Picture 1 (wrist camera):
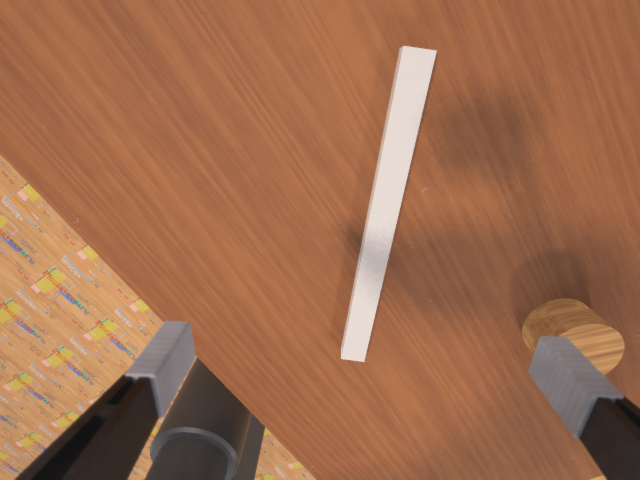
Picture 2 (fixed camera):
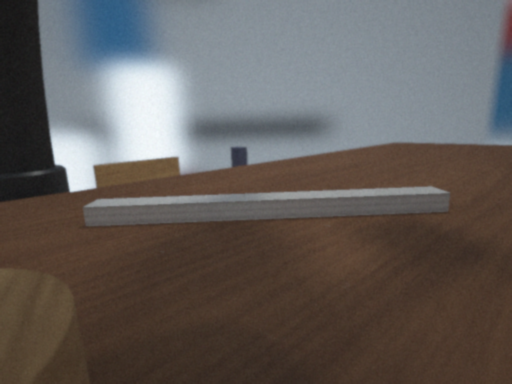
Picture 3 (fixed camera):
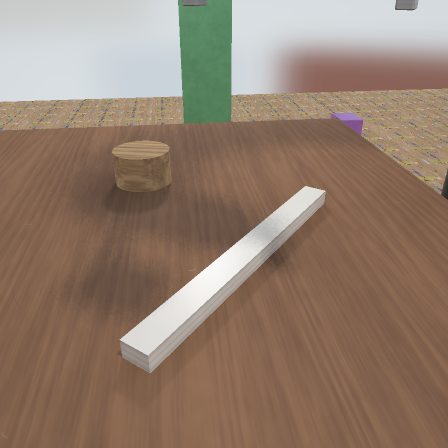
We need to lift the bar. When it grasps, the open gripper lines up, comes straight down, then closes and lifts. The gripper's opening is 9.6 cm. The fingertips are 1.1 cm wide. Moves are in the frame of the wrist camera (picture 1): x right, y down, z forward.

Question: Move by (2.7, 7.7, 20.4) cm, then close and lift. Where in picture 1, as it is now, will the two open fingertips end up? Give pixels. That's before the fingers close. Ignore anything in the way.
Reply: (309, 359) and (418, 363)

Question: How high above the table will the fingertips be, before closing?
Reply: 0.7 cm

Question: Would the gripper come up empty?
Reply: Yes.

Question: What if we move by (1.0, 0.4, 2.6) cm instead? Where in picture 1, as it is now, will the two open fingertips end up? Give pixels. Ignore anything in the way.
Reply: (246, 330) and (513, 341)

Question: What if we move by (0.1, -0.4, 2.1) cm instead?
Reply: (219, 311) and (496, 322)

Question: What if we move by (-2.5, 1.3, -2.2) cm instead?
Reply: (46, 428) and (483, 450)

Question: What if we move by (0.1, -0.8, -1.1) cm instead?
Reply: (181, 323) and (564, 338)

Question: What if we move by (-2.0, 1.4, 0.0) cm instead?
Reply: (123, 389) and (460, 405)

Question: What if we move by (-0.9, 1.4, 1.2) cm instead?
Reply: (180, 374) and (482, 387)

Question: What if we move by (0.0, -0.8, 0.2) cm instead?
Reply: (196, 310) and (528, 323)
